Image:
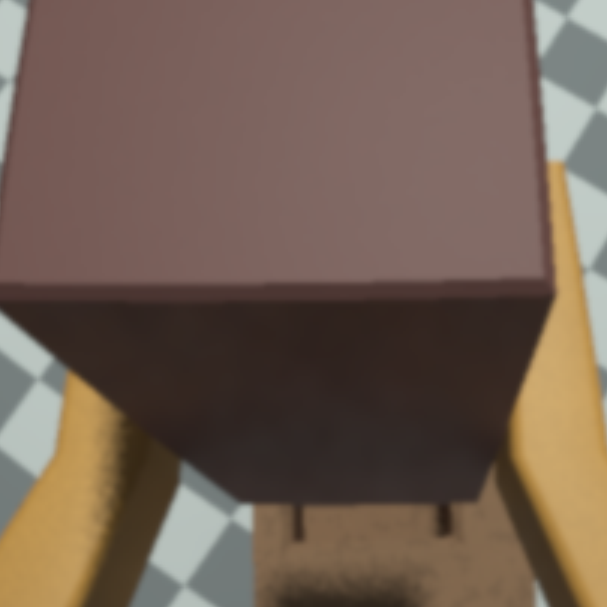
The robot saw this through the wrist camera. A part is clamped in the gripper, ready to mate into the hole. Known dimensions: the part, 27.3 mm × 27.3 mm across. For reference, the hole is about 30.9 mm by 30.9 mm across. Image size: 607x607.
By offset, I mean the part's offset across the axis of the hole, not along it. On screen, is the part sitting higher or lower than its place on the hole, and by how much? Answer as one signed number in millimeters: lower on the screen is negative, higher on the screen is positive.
-1.1 mm

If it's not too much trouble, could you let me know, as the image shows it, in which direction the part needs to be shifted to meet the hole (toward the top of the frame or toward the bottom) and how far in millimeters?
Toward the top of the frame, 1.1 mm

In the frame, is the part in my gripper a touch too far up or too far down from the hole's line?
down

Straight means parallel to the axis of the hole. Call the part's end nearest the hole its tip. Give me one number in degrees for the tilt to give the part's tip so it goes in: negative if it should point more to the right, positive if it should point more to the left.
+2°

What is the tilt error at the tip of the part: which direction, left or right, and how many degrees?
Right, 2°

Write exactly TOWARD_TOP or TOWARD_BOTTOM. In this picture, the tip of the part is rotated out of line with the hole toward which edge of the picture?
TOWARD_BOTTOM

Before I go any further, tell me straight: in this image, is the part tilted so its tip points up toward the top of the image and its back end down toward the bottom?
No

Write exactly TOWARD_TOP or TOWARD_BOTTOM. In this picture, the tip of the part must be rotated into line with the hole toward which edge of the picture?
TOWARD_TOP
